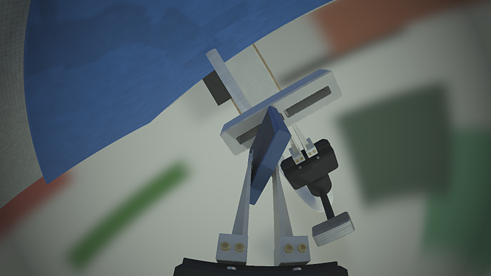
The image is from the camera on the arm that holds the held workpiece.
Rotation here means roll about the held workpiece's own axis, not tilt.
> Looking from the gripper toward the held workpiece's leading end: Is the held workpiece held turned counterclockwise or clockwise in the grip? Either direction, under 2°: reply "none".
Clockwise
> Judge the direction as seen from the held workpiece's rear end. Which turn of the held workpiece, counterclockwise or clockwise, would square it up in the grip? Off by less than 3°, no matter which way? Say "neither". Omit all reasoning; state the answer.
Counterclockwise
